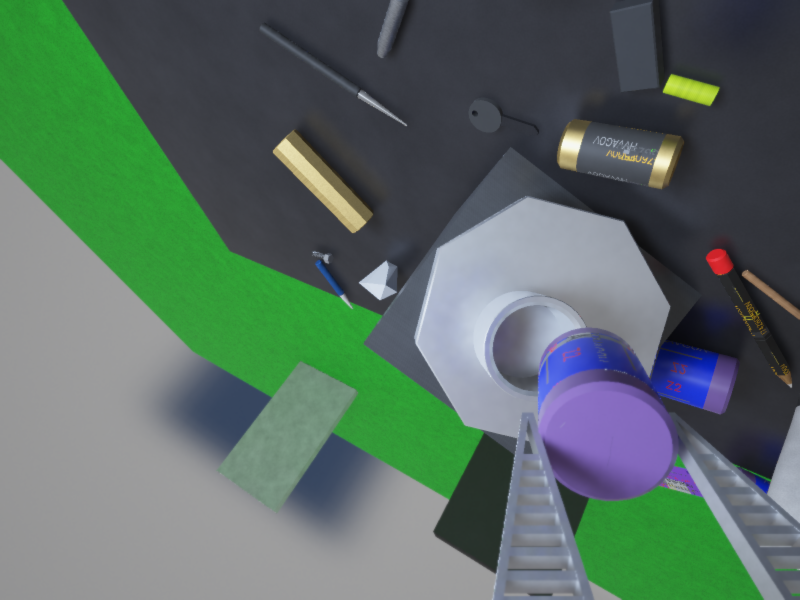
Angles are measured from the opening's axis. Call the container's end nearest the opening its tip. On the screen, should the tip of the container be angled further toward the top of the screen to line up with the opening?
No
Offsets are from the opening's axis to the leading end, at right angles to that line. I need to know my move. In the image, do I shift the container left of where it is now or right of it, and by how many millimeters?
Left of it, 7.9 mm
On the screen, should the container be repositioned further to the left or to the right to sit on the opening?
It should be repositioned further to the left.
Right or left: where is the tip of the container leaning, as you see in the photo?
right
